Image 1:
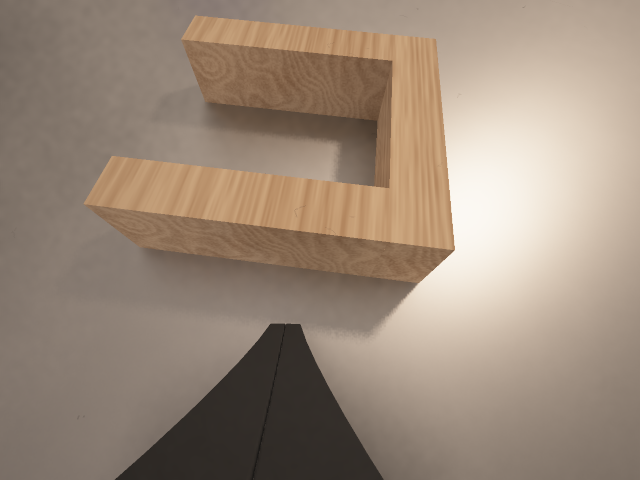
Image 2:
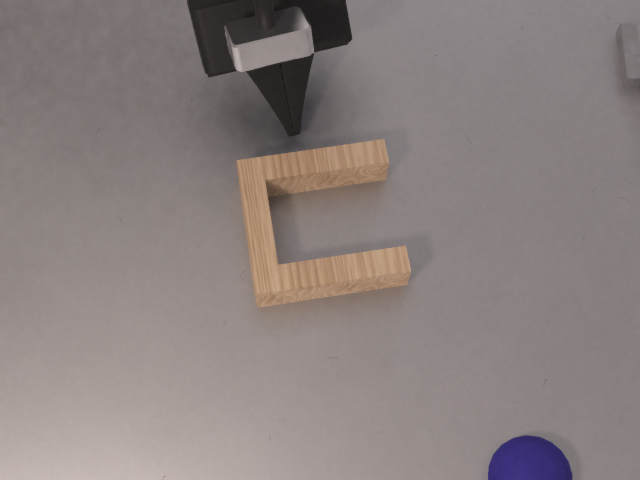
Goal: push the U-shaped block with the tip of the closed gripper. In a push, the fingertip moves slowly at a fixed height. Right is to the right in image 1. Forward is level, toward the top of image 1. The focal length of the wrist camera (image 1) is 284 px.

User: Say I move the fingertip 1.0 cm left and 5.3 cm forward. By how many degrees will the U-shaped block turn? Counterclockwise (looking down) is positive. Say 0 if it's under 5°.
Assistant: -8
